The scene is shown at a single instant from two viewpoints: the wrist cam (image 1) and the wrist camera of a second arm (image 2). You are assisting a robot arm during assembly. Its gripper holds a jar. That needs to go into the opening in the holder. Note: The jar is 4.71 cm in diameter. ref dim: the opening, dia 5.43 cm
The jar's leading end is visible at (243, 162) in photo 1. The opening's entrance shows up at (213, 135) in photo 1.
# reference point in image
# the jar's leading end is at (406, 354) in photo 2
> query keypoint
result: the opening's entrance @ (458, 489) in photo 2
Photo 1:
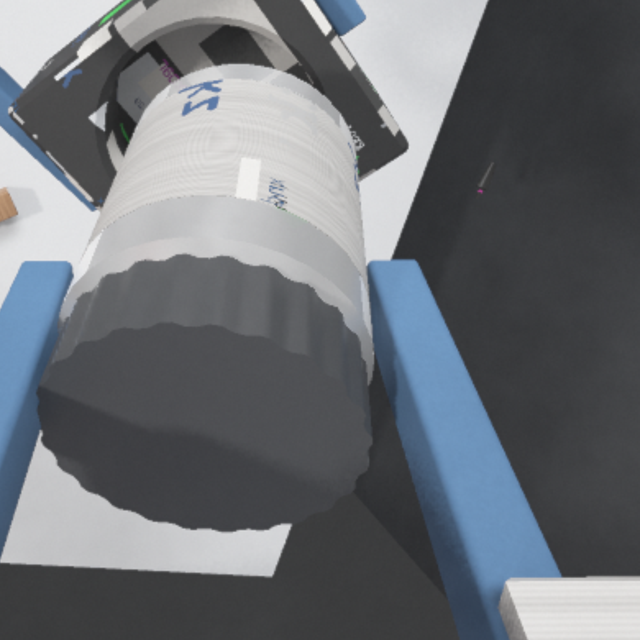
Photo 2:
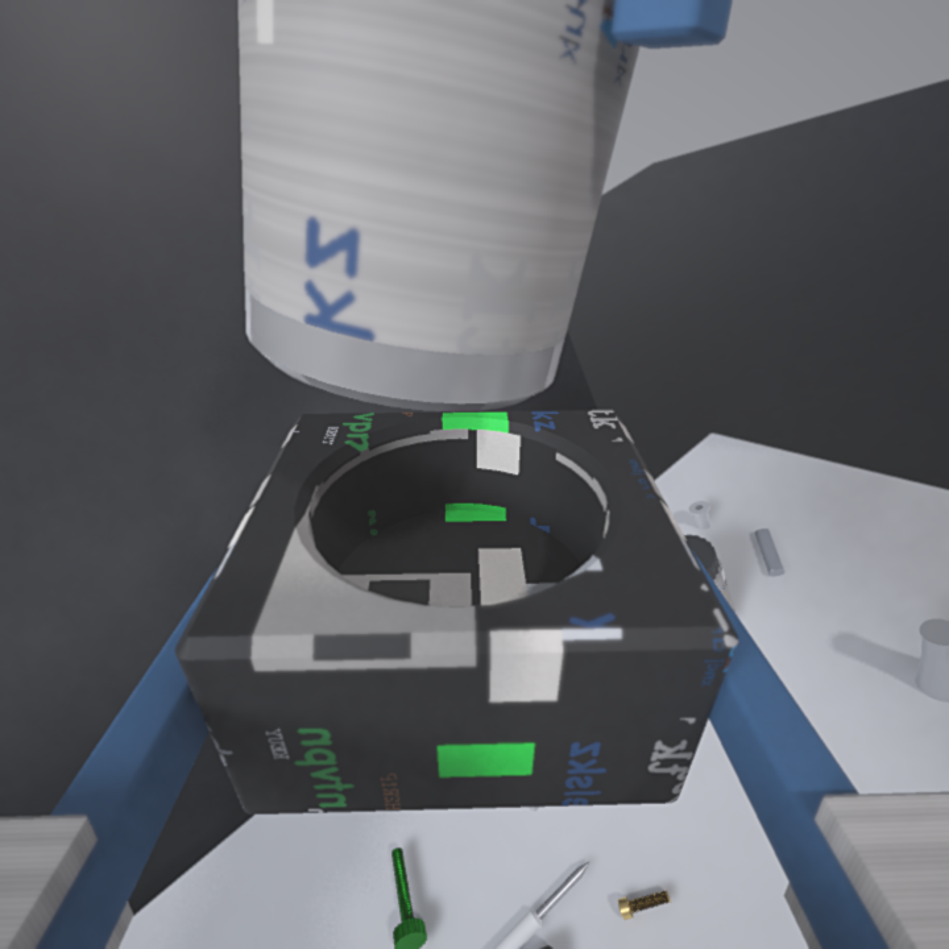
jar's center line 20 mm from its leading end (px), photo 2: (423, 218)
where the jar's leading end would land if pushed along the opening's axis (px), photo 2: (416, 487)

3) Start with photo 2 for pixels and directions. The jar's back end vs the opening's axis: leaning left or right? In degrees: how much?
10° right

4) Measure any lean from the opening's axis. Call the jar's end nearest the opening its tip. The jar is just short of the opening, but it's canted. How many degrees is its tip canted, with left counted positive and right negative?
+10°

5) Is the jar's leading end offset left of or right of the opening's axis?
left

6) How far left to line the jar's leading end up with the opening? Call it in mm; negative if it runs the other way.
-7.8

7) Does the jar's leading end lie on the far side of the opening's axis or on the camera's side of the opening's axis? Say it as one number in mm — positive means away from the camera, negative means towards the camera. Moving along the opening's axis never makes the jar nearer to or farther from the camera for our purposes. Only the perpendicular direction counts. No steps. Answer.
1.2

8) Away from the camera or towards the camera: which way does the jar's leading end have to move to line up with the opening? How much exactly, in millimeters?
1.2 mm towards
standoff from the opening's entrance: 25.5 mm
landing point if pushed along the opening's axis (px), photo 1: (240, 119)
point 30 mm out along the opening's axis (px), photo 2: (455, 328)
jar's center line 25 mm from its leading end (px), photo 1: (232, 236)

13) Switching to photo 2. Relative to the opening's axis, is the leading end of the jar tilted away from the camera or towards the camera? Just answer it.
towards

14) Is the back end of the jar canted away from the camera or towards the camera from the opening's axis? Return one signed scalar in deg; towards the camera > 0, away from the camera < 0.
-3
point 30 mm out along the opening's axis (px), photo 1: (211, 189)
